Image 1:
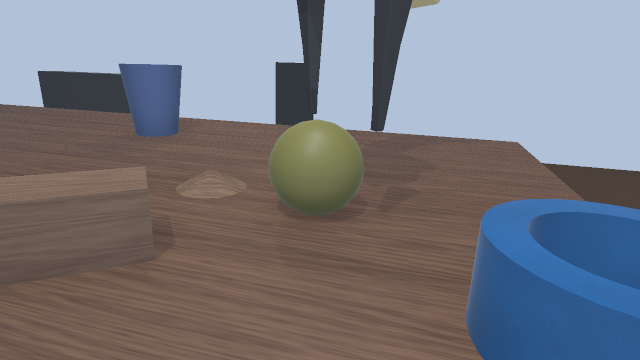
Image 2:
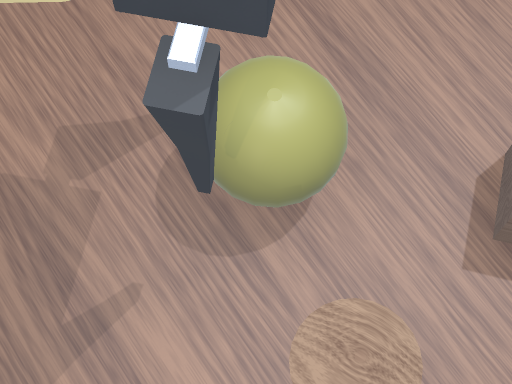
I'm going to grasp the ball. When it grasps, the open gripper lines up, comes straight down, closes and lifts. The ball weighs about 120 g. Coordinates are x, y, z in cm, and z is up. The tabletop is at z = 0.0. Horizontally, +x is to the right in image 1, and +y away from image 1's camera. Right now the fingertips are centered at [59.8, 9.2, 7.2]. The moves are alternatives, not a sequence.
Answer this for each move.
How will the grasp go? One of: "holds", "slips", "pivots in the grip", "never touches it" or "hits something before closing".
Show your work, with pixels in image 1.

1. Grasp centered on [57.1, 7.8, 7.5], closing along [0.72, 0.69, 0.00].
Open fingertips: [253, 122] and [344, 113]
Their height above the table: 7.5 cm
Way in: clear.
Between the pads: nothing. They close 0.2 cm short of it.
Answer: never touches it

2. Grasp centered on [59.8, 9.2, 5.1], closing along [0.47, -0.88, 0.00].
Open fingertips: [313, 137] and [371, 160]
Their height above the table: 5.1 cm
Way in: clear.
The fingers overlap it by 1.8 cm from their tips.
They meet a corner or a slope.
That's too steep for friction to hold.
Answer: slips

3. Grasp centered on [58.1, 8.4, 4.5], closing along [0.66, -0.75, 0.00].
Open fingertips: [282, 147] and [357, 169]
Their height above the table: 4.5 cm
Way in: clear.
The fingers overlap it by 2.9 cm from their tips.
Width at the pads: 7.0 cm
Once gripped, the pads press on it about 10° from head-on.
Weight: about 120 g
Center of mass: [316, 167], 0.1 cm horizontally from the middle of where it's gripped
The pads can hold that.
Answer: holds
